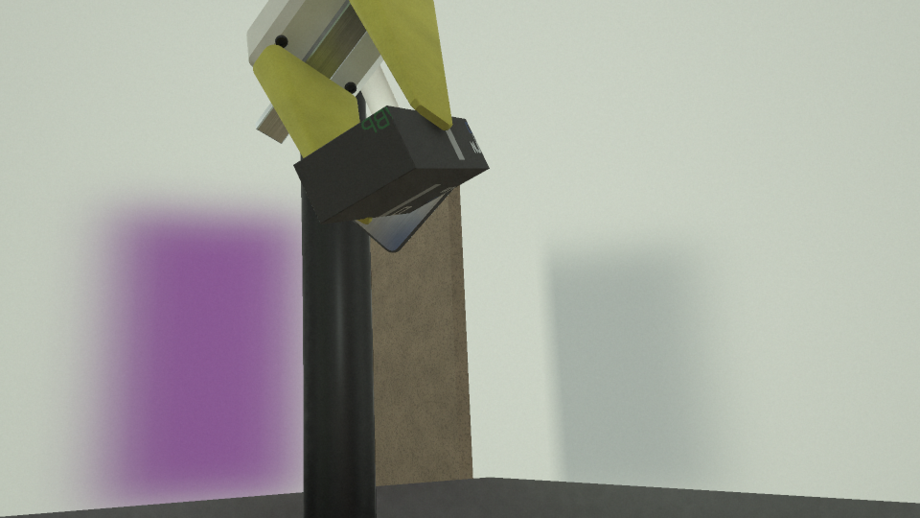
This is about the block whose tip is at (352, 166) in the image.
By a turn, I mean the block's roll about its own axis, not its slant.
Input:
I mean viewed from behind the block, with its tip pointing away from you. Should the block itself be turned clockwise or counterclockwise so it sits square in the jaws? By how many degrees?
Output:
19° clockwise
